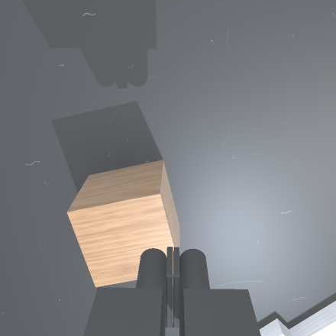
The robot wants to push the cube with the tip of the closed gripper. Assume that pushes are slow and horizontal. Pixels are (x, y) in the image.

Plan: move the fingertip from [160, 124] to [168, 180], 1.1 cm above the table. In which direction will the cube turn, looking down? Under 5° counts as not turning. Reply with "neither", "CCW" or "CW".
CW
